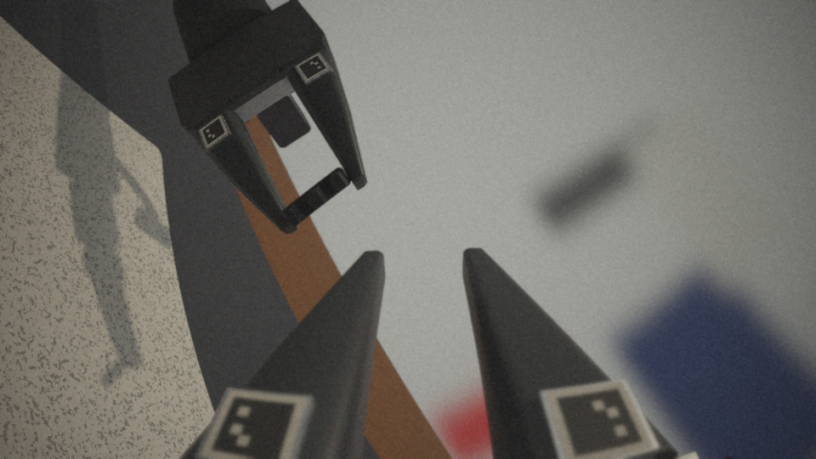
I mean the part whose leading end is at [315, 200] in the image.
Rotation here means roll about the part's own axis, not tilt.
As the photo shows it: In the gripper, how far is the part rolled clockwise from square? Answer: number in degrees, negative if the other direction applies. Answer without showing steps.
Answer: -5
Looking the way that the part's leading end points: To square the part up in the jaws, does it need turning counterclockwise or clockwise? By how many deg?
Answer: 5° counterclockwise
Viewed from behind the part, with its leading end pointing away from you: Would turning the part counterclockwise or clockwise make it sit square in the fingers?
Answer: Counterclockwise
